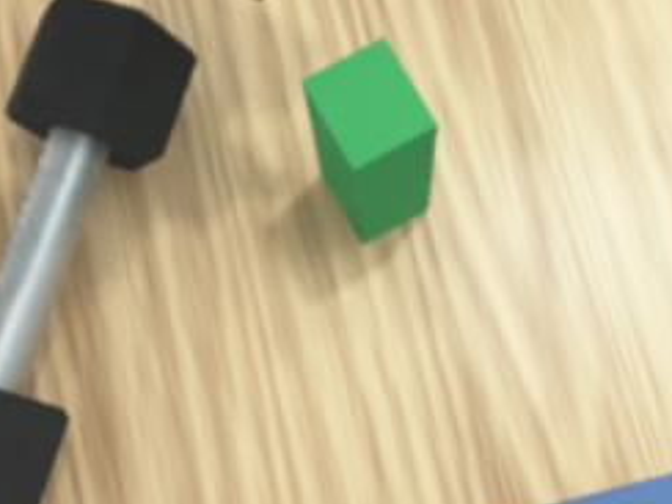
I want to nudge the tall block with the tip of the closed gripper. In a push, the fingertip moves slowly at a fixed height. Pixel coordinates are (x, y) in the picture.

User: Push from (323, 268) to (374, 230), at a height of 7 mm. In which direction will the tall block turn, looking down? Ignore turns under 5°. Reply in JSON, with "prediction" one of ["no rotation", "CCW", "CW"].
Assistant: {"prediction": "CCW"}

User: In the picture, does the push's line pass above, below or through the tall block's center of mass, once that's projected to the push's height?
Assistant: Below it

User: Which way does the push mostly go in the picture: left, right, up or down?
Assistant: right
